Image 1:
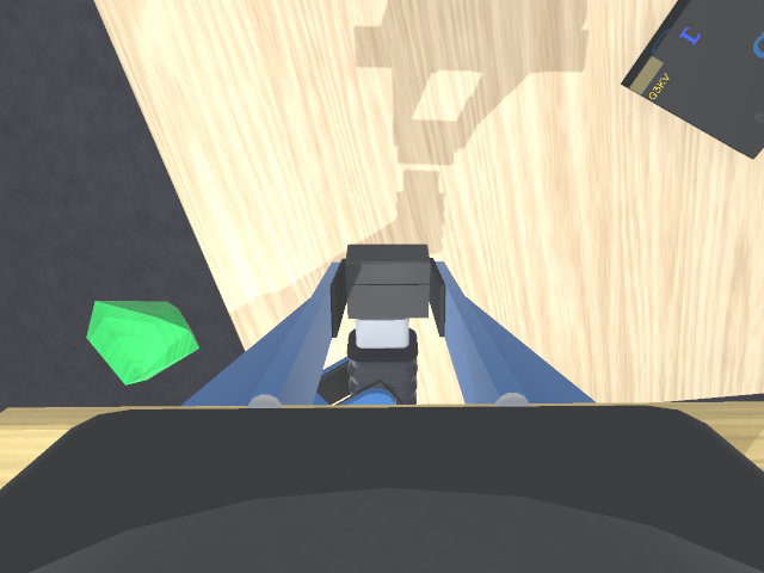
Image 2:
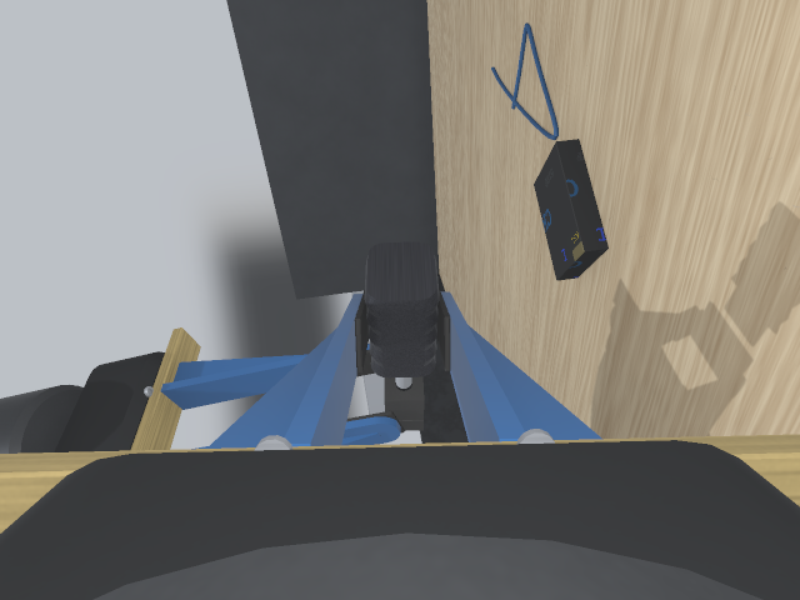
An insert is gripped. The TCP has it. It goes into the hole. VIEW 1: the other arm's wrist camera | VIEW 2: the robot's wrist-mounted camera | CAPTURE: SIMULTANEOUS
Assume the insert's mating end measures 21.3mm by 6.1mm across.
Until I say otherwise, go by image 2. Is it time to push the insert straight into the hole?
No. Move the insert 2.3 mm further from the camera. Then push it straight in.
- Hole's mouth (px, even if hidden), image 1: [388, 307]
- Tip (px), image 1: [382, 316]
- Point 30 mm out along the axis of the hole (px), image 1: [388, 366]
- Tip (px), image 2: [403, 366]
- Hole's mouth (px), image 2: [403, 367]
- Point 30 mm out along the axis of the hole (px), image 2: [402, 319]
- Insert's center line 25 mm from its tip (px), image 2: [402, 325]
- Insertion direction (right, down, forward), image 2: [0.01, 0.68, 0.73]
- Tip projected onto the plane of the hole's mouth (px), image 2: [403, 372]
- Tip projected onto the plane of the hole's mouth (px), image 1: [382, 307]
